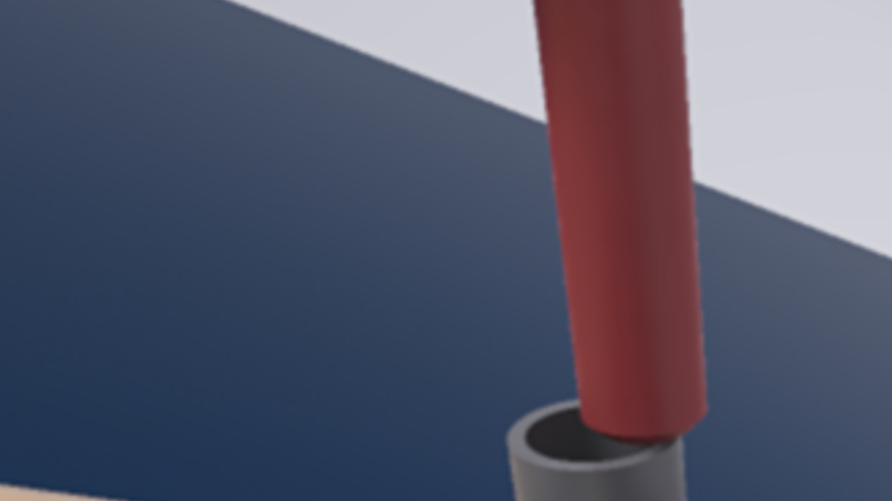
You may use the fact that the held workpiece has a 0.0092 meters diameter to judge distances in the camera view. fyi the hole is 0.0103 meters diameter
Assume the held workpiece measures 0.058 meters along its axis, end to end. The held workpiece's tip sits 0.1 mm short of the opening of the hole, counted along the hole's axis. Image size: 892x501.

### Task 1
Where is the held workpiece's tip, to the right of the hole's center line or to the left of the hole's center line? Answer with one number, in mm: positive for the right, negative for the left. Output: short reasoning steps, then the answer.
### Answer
Leading end at (645, 424), hole at (595, 432)
Gap along the axis ≈ 0.1 mm
Pushed straight in, it lands at (645, 426)
Its miss has a component of 51.0 px to the right
Scale that way ≈ 13.63 px/mm
Offset = 51.0 / 13.63 = 3.7 mm
Answer: 3.7

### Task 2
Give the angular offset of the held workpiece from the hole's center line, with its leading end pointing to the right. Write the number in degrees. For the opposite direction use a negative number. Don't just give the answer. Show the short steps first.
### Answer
Leading end at (645, 424)
20 mm back along its center line: (620, 143)
If it were straight, that would be at (620, 143)
The difference has a component of 0.0 px to the left
At about 15.35 px/mm, that's 0.0 / 15.35 = 0.0 mm
Its rear end leans asin(0.0 / 20) = 0° that way
Answer: 0

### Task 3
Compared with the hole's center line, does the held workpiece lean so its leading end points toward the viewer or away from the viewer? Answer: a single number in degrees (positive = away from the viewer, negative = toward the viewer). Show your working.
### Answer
Leading end at (645, 424)
20 mm back along its center line: (620, 143)
If it were straight, that would be at (620, 143)
The difference has a component of 0.0 px toward the viewer
At about 3.71 px/mm, that's 0.0 / 3.71 = 0.0 mm
Its rear end leans asin(0.0 / 20) = 0° that way
Answer: 0

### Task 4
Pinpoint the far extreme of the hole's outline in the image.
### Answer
(593, 404)

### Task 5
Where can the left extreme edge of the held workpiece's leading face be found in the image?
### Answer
(598, 428)
